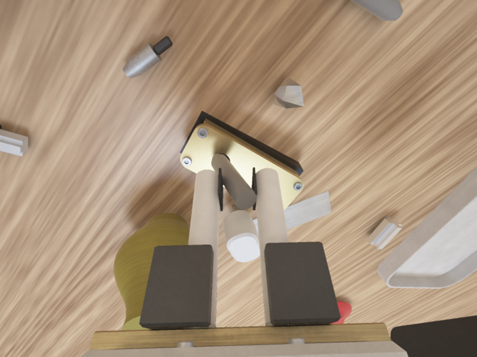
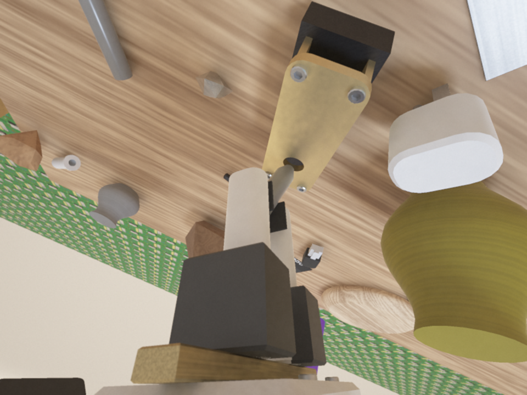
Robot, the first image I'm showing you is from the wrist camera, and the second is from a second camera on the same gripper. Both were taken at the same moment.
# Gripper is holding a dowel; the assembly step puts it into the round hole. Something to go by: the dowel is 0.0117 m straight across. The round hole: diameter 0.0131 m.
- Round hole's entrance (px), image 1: (221, 162)
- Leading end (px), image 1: (216, 158)
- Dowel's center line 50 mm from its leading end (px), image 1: (243, 196)
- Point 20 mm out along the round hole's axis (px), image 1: (219, 175)
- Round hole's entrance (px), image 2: (293, 164)
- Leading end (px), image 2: (288, 169)
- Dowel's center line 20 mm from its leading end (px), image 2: (275, 187)
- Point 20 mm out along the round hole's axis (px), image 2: (283, 191)
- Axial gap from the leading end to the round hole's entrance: 1.3 mm
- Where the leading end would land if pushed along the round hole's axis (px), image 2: (289, 167)
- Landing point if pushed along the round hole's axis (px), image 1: (216, 157)
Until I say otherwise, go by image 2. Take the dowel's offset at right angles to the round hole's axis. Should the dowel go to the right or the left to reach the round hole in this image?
The right
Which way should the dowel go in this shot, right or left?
It should go right.
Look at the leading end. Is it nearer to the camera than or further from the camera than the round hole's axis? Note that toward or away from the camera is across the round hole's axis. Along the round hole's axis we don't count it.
Further
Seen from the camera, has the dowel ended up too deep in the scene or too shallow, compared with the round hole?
Too deep
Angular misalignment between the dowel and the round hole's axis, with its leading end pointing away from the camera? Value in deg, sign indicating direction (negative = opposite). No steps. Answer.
17.9
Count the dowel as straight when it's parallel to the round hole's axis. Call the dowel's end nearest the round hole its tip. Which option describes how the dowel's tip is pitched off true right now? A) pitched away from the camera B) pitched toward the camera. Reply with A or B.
A
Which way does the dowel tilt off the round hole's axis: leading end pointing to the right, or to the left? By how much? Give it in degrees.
Right, 9.5°
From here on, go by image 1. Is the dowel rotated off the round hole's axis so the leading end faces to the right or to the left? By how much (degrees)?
Left, 20.0°
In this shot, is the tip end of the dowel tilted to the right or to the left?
It's tilted to the left.
